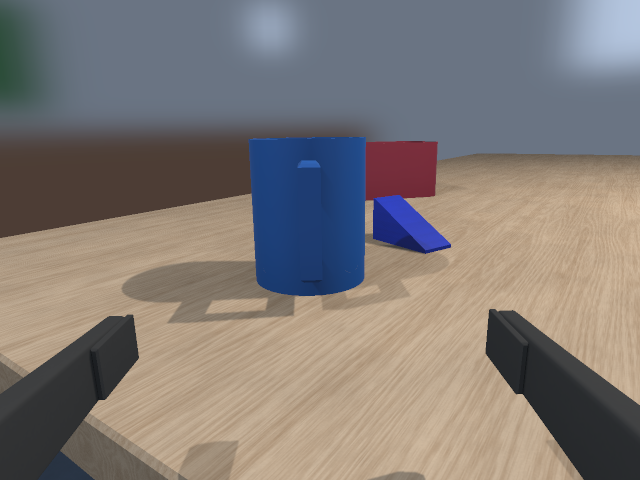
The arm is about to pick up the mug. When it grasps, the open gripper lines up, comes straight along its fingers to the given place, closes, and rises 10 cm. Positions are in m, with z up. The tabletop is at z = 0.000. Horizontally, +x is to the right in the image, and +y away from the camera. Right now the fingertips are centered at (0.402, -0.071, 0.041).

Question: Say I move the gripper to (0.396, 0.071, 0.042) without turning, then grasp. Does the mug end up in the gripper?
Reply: Yes.
